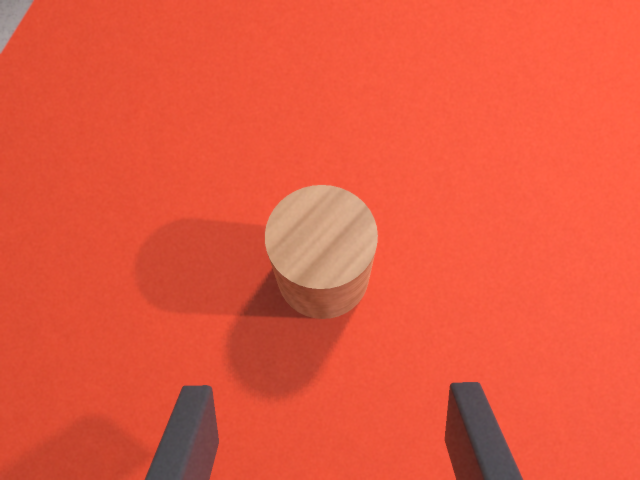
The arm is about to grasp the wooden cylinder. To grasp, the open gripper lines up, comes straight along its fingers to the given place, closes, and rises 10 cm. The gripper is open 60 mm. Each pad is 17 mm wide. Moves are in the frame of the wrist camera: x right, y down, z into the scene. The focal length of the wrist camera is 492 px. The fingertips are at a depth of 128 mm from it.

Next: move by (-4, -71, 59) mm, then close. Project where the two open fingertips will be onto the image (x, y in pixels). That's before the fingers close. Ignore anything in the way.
(238, 174) and (396, 171)

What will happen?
The fingers miss it, and close on air.

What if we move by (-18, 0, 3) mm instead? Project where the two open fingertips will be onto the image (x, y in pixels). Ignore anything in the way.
(151, 410) and (375, 408)

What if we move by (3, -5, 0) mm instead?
(226, 396) and (456, 393)

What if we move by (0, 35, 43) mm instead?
(242, 471) and (414, 469)

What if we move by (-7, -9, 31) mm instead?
(215, 354) and (400, 351)
